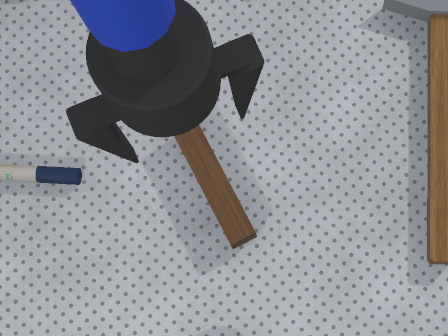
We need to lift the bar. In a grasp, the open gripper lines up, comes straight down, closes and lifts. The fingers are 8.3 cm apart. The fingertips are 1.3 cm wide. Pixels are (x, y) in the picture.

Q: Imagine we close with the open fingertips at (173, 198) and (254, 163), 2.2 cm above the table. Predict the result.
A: It's held firmly, and lifts cleanly.
